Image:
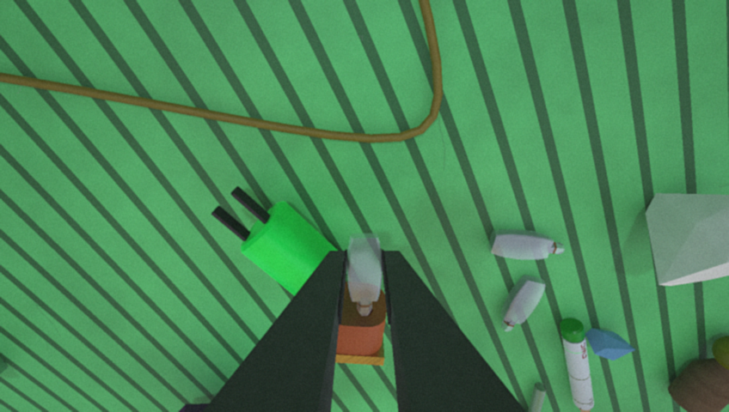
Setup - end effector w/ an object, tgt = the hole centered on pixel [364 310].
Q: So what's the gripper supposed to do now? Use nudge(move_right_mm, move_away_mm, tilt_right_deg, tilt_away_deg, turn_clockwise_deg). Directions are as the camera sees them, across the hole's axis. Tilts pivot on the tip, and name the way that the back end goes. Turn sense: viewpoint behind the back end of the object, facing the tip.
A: nudge(0.0, 4.2, 6, -8, 2)
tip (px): [364, 313]
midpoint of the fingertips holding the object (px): [364, 256]
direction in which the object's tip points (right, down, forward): [0.00, 0.96, 0.30]
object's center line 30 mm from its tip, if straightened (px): [371, 254]
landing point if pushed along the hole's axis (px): [364, 317]
